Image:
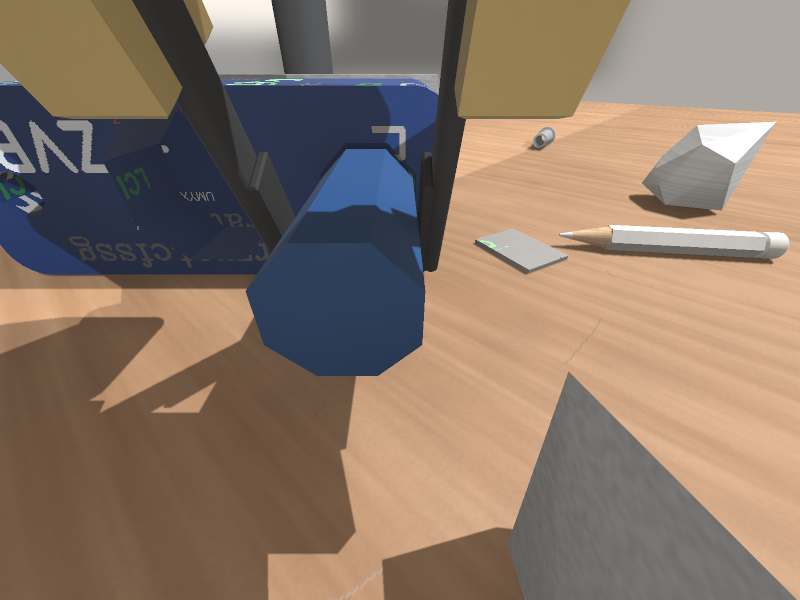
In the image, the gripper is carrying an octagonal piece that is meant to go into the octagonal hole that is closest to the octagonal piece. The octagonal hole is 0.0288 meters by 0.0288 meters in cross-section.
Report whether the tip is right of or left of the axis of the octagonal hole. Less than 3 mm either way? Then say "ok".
ok
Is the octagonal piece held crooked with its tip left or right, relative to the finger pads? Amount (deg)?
0.0°
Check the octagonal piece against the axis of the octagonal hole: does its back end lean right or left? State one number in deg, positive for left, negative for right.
-0.1
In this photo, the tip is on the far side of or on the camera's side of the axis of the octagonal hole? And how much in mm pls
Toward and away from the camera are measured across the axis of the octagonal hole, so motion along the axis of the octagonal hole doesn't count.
0 mm
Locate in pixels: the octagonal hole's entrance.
(369, 194)
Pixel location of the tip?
(368, 195)
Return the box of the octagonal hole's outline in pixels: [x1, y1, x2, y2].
[324, 146, 412, 234]
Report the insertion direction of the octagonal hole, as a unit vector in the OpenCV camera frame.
[0.00, -0.59, 0.81]
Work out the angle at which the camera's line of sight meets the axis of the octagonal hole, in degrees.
18.6
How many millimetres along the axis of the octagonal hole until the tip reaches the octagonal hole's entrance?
2 mm
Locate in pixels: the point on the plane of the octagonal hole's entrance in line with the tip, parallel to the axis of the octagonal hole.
(369, 194)
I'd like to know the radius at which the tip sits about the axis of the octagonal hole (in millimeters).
0
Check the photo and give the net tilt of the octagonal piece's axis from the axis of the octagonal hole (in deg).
0.1
